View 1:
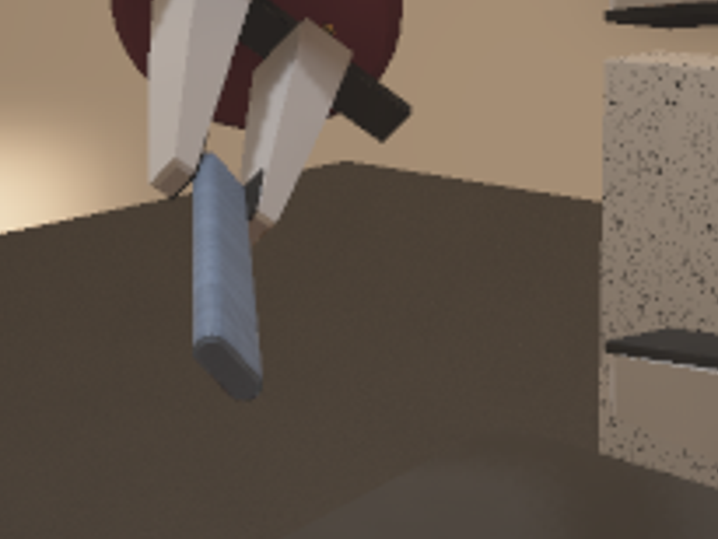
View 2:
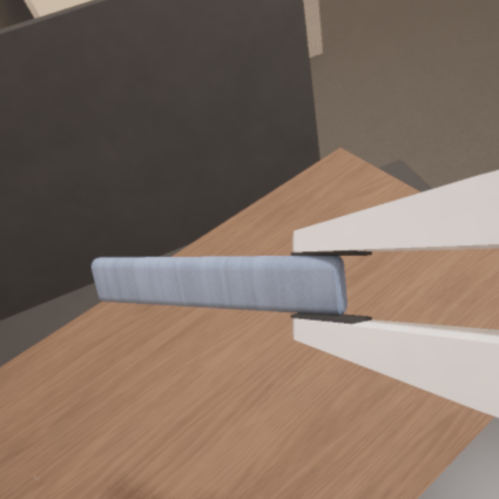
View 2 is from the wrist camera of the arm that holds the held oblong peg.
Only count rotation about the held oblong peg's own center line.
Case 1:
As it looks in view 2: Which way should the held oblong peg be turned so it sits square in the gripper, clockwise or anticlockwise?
Clockwise
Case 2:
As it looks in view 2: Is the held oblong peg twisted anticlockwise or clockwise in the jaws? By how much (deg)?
Anticlockwise, 16.1°
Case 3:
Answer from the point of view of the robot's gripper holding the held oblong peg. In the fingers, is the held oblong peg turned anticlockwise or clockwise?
Anticlockwise
